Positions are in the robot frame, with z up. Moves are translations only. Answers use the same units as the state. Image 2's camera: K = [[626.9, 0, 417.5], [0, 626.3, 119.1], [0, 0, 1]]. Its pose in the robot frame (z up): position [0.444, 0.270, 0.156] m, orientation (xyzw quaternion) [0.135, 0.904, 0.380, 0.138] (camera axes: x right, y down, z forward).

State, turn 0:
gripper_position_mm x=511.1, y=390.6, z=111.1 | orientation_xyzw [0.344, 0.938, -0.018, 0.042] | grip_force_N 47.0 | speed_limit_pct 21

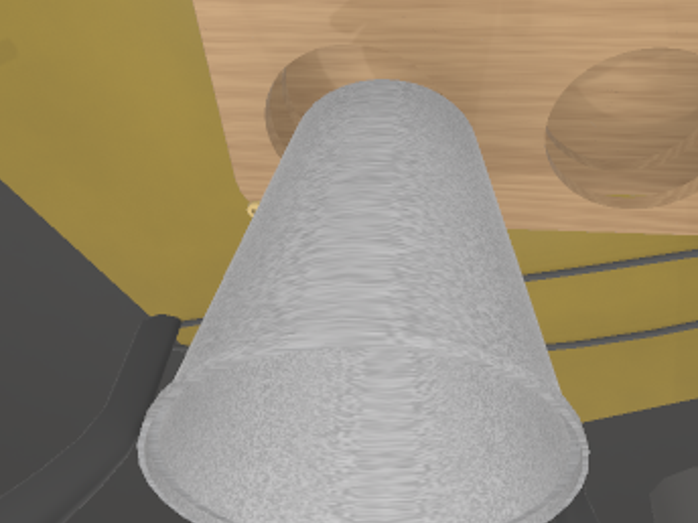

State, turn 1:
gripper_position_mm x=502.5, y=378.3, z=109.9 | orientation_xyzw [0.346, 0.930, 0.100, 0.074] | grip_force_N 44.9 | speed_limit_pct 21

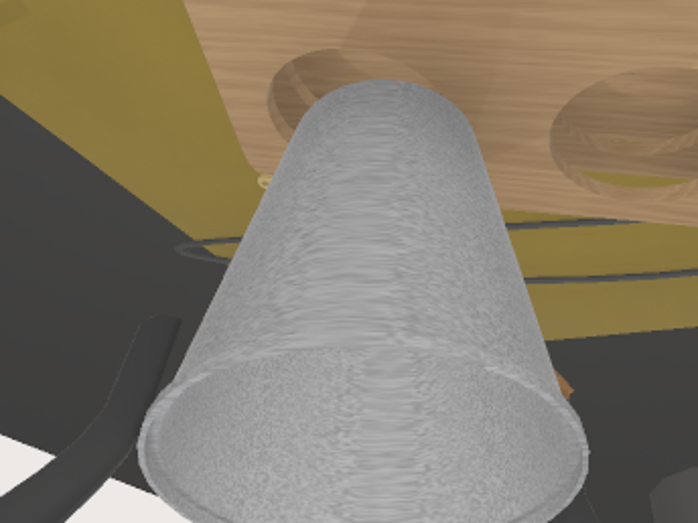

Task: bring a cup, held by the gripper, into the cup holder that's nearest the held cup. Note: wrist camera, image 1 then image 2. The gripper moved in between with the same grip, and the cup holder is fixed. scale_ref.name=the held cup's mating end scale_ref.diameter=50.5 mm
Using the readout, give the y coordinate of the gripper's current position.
378.3 mm

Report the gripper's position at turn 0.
x=511.1, y=390.6, z=111.1

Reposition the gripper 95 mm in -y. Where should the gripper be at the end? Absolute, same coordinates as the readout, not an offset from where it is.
x=502.5, y=283.3, z=109.9
